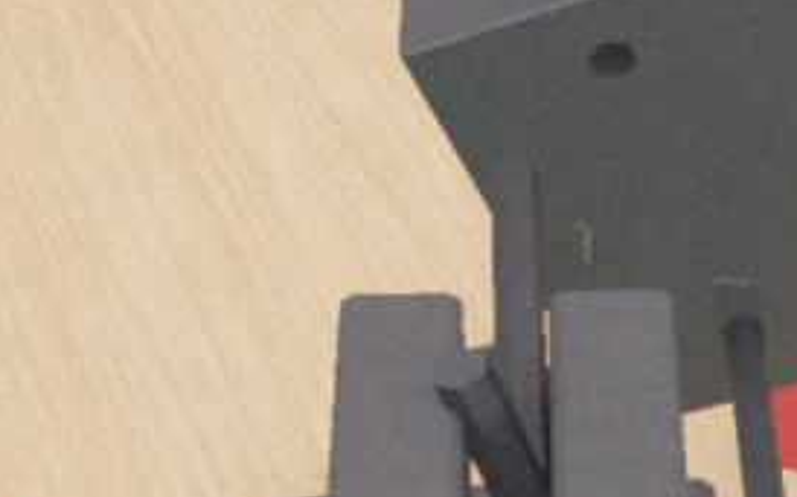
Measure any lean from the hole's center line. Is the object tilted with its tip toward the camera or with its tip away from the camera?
It's tilted 7° with its tip away from the camera.
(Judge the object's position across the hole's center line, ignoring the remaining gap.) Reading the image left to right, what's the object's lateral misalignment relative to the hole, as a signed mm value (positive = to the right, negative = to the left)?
-7.6 mm
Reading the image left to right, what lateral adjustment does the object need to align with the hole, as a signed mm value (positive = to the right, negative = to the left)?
+7.6 mm
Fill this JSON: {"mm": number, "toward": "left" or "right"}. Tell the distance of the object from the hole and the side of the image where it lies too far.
{"mm": 7.6, "toward": "left"}
